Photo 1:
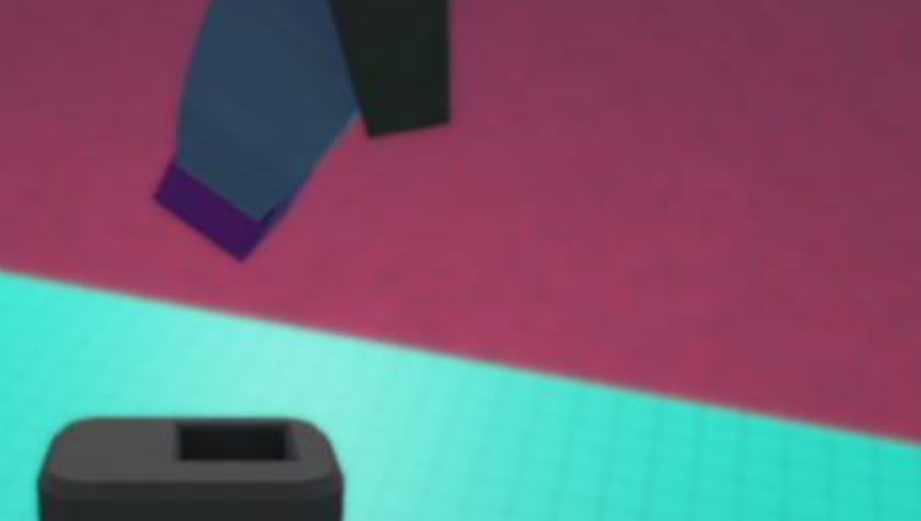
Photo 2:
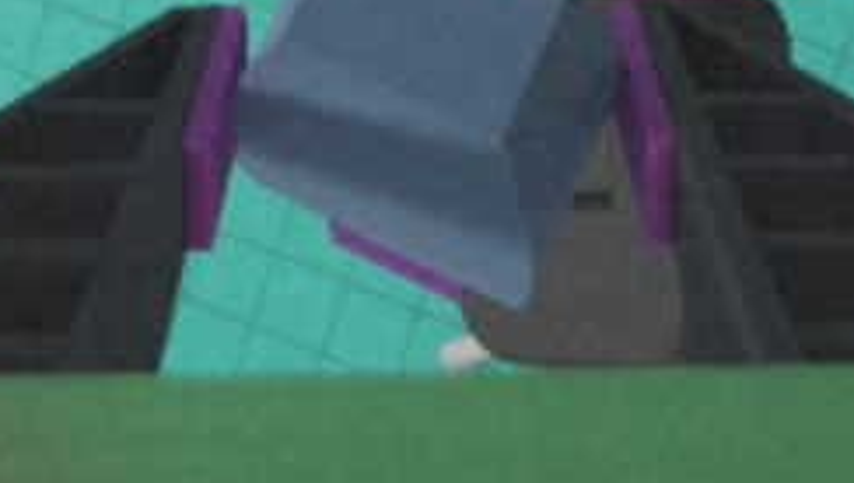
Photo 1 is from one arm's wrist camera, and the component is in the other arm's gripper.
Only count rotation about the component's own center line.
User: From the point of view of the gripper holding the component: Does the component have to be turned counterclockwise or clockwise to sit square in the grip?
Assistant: Counterclockwise
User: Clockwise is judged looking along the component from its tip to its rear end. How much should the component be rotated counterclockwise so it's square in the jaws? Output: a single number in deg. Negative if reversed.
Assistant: -26
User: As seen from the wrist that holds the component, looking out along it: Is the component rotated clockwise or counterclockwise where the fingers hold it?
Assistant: Clockwise
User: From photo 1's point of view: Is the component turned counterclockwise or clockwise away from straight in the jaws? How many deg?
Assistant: Clockwise, 26°
